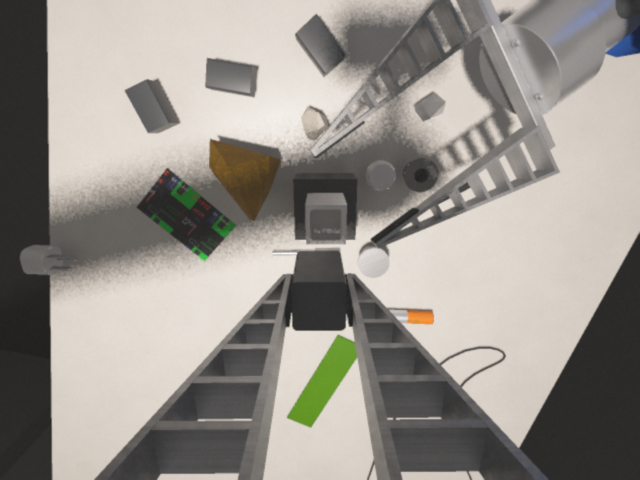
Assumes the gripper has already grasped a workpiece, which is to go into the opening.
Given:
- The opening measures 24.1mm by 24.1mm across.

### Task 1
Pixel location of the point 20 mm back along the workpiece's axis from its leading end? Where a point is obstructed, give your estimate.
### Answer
(318, 288)
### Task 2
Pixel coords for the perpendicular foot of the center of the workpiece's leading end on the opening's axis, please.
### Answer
(328, 266)
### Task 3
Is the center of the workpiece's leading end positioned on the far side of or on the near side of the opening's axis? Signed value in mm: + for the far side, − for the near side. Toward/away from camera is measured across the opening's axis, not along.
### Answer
2.7
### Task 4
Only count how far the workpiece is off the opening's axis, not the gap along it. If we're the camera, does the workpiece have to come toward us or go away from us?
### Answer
toward us
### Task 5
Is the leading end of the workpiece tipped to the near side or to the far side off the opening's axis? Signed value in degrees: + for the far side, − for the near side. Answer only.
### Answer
0.0
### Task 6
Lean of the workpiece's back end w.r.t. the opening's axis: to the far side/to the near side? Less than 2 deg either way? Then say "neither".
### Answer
neither
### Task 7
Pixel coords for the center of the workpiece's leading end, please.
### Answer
(318, 271)
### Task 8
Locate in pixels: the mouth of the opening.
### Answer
(326, 225)
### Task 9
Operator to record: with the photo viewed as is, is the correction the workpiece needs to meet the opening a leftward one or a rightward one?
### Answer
Rightward
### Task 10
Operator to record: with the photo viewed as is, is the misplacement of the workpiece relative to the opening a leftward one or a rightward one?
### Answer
Leftward
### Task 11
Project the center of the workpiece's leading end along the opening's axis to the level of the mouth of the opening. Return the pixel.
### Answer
(319, 228)
